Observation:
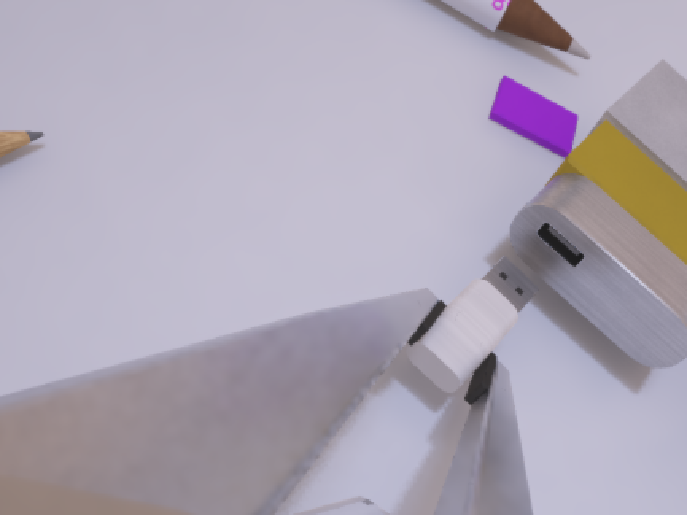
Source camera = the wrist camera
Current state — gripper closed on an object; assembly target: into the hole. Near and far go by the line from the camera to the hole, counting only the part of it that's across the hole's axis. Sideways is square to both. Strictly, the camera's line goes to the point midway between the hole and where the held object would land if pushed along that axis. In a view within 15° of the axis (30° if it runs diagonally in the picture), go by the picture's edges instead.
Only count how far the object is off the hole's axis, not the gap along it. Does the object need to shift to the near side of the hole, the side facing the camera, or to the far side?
near
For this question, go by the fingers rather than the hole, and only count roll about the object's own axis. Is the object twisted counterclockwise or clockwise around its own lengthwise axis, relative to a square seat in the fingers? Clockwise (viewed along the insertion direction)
Counterclockwise
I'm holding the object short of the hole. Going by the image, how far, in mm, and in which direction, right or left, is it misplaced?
2.4 mm, left
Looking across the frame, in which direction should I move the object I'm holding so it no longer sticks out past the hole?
To the right.
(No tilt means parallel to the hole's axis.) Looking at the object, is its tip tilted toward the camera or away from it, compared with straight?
away
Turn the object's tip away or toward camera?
toward
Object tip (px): (518, 276)
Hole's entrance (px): (560, 244)
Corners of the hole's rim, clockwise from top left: (545, 220), (585, 256), (574, 267), (535, 233)
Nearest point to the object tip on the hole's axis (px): (547, 258)
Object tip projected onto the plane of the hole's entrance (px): (530, 262)
